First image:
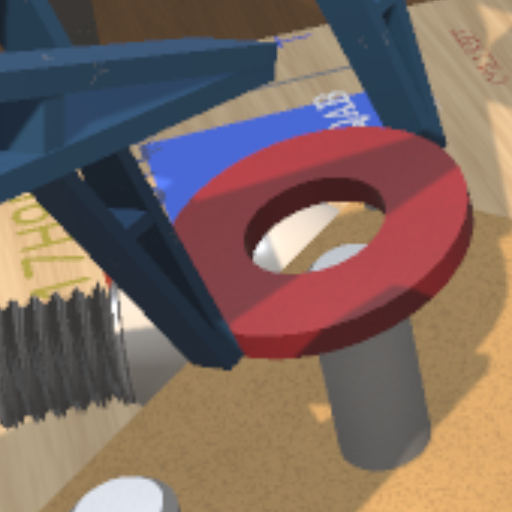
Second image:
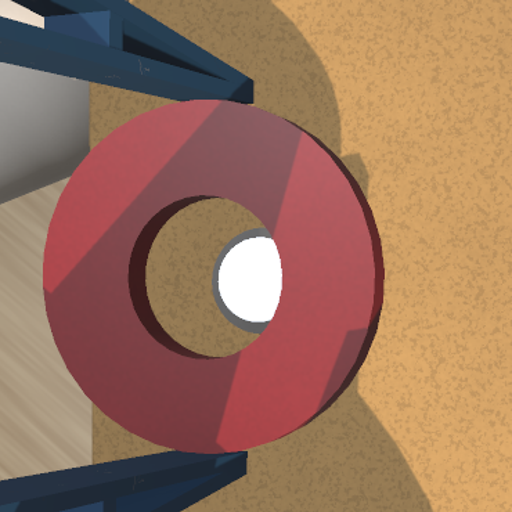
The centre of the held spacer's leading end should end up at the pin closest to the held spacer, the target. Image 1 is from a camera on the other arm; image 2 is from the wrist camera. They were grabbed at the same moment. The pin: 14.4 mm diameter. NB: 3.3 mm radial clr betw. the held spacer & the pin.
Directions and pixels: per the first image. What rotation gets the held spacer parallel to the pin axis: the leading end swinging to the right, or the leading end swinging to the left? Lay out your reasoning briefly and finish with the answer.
Leading end at (322, 248)
10 mm back along its center line: (305, 196)
If it were straight, that would be at (310, 193)
The difference has a component of 5.6 px to the left
At about 7.08 px/mm, that's 5.6 / 7.08 = 0.8 mm
Its tail end leans asin(0.8 / 10) = 5° that way, so its leading end points to the right
Final answer: Left
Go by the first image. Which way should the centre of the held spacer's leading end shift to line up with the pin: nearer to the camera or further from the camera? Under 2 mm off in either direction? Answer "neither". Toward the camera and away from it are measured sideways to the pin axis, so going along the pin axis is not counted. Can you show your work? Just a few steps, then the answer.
The first image: leading end at (322, 248), pin at (350, 267)
The second image: leading end at (219, 277), pin at (258, 279)
Let g be the gap along the axis, d the offset away from the first image's camera, and s the offset to the right in the first image
s ≈ -3.3 mm
In the first image it looks 3.7 mm out along the axis: 0.79 g + 0.61 d = 3.7
In the second image it looks 1.0 mm across the axis (down is positive): -0.53 d - 0.85 s = 1.0
Solving: g = 2.1 mm, d = 3.4 mm
Final answer: Nearer
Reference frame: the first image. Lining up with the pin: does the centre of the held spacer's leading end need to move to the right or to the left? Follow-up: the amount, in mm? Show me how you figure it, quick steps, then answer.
Leading end at (322, 248), pin at (350, 267)
Gap along the axis ≈ 2.0 mm
Pushed straight on, it lands at (325, 259)
Its miss has a component of 22.7 px to the left
Scale that way ≈ 6.94 px/mm
Offset = 22.7 / 6.94 = 3.3 mm
Final answer: 3.3 mm right
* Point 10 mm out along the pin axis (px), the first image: (338, 213)
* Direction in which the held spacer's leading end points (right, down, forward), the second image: [0.18, -0.03, 0.98]
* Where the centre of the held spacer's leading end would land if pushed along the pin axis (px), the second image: (225, 279)
